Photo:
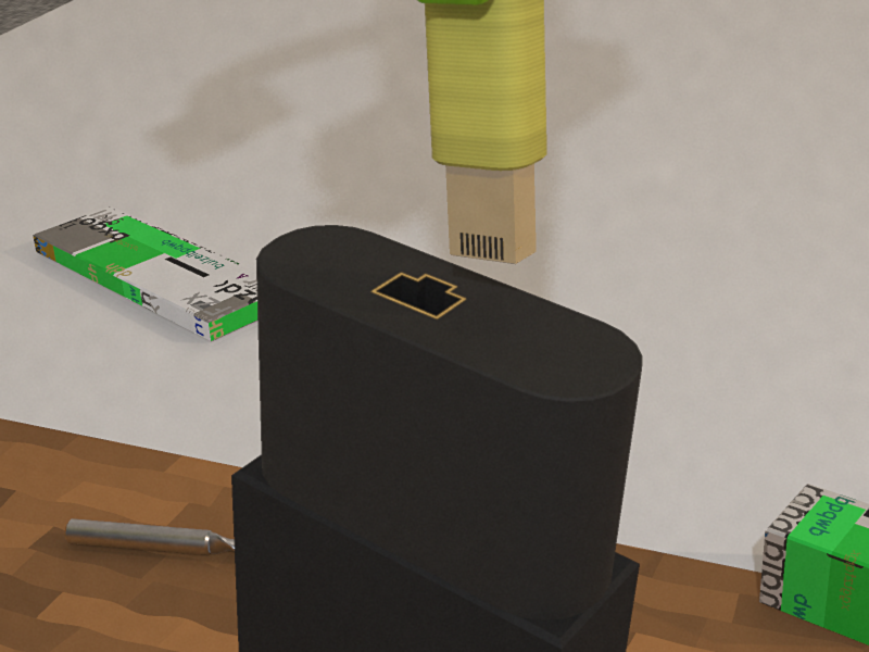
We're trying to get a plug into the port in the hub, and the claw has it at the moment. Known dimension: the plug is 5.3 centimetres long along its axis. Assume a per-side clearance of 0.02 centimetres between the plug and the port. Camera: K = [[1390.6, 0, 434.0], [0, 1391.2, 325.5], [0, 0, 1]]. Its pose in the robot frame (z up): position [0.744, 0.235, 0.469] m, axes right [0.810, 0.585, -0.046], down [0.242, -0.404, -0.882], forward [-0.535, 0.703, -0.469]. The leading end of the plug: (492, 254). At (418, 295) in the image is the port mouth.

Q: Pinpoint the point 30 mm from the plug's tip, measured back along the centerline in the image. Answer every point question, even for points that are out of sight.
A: (486, 59)

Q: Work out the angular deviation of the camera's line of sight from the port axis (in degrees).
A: 60°

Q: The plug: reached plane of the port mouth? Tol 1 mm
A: no

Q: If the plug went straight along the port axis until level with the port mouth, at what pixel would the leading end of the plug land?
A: (489, 302)

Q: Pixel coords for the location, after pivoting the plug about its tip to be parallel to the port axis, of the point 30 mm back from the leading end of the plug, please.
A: (506, 70)

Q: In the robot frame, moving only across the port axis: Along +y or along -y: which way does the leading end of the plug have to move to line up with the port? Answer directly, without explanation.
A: -y

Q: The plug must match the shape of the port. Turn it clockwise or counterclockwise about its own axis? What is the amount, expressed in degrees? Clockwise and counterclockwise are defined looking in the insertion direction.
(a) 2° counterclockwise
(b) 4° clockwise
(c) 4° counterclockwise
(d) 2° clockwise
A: b

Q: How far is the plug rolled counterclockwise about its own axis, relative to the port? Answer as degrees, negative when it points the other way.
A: +4

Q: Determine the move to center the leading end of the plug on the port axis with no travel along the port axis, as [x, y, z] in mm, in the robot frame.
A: [-9.8, -5.4, 1.1]

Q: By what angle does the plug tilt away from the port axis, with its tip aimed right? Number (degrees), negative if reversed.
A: +6

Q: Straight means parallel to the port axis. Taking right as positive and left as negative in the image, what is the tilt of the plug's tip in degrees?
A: 6°

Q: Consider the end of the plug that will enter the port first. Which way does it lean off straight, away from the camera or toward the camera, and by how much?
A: Toward the camera, 11°

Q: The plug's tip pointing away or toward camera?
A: toward

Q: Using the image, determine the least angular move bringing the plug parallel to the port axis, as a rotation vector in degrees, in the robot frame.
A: [6, 11, -1]

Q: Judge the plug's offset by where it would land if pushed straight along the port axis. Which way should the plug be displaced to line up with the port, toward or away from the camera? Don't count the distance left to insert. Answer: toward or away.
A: away

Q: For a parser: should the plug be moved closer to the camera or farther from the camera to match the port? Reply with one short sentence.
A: It should be moved farther from the camera.
